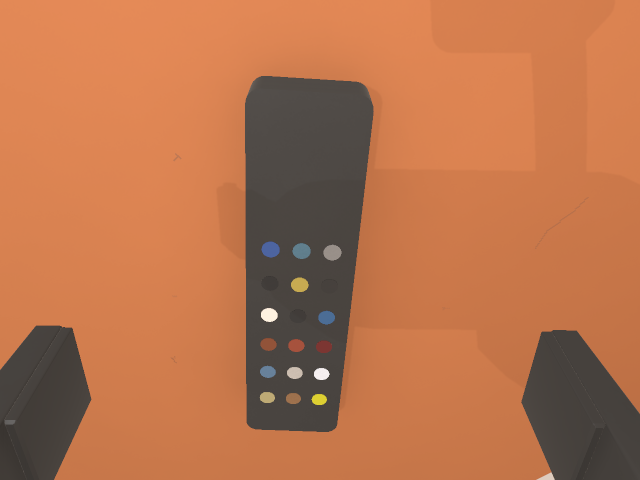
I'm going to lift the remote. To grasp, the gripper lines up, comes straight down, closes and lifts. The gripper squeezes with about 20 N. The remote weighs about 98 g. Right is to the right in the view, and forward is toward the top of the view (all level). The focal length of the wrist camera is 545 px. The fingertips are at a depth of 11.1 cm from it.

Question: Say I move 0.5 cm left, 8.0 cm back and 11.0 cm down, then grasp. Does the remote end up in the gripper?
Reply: Yes.
